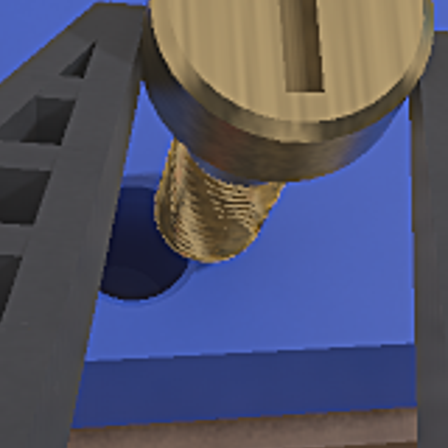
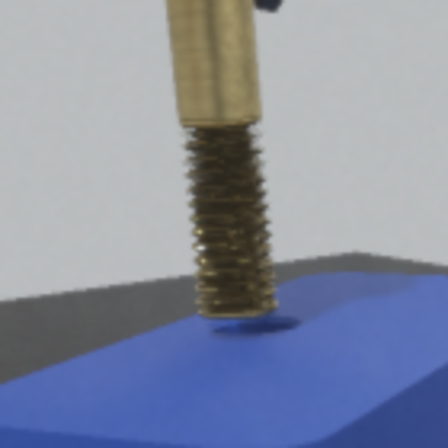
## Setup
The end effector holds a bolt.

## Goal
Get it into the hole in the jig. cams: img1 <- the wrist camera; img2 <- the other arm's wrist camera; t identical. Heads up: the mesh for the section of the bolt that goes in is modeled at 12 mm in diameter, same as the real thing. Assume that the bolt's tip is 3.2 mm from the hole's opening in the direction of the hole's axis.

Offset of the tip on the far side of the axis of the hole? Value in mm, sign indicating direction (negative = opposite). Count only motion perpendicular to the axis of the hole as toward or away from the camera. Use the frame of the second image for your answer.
-7.7

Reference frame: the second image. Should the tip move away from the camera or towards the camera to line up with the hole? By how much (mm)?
away, 7.7 mm

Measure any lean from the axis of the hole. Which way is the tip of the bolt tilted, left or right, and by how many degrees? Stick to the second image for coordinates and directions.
Right, 2 degrees

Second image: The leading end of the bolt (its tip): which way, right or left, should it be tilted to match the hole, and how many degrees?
Left, 2°

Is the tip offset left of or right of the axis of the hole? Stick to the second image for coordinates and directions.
left

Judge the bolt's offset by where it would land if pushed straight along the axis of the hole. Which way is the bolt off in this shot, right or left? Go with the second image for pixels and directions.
It's off to the left.
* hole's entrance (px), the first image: (133, 239)
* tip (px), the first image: (208, 211)
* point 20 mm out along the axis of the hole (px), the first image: (147, 177)
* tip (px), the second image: (238, 313)
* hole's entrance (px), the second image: (253, 324)
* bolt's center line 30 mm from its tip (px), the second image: (217, 91)
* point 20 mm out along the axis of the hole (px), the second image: (245, 186)
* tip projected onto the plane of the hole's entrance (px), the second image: (239, 335)
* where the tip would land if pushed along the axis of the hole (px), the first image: (205, 220)

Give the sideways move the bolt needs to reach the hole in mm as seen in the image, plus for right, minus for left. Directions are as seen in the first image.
-6.9 mm

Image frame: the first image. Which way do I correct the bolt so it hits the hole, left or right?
left

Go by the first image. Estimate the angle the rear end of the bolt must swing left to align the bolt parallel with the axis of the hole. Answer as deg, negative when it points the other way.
1

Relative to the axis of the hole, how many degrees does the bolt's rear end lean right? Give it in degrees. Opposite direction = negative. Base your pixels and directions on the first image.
1
